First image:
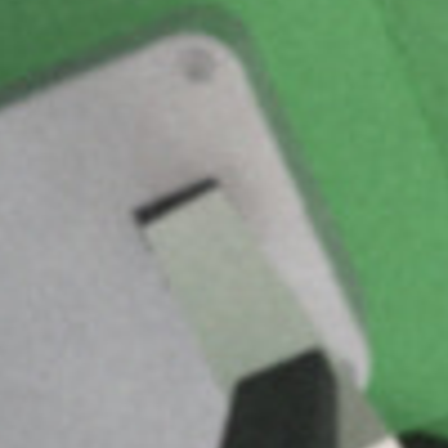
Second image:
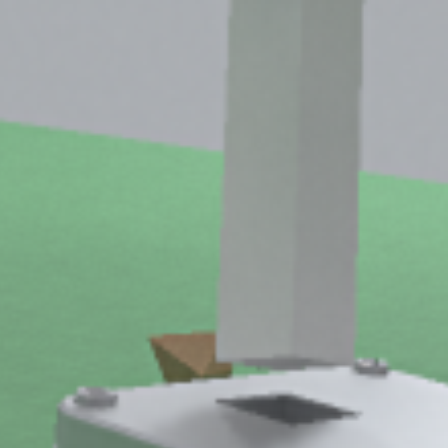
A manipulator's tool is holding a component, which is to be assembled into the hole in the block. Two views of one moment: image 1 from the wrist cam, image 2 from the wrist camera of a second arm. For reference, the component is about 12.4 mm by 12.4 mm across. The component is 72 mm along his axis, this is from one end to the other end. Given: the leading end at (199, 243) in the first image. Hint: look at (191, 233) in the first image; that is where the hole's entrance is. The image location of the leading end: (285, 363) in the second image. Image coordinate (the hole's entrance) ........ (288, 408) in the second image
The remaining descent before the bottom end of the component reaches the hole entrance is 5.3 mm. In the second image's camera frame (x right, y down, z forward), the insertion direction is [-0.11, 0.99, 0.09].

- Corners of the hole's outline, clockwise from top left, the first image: (132, 211), (214, 177), (250, 255), (169, 288)
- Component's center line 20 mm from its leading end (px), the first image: (231, 299)
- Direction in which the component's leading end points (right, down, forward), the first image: [-0.30, -0.30, 0.91]
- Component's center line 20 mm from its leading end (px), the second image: (290, 208)
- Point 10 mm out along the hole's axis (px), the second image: (297, 329)
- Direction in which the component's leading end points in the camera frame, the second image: [-0.03, 0.98, -0.21]
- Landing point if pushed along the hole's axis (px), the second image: (280, 405)
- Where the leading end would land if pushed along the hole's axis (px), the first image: (202, 231)
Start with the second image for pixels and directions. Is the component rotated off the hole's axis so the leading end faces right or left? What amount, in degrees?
4° right
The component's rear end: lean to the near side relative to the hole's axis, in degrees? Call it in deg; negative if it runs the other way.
-17
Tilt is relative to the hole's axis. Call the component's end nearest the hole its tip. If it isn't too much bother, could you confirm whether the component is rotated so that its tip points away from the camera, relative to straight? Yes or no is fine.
No
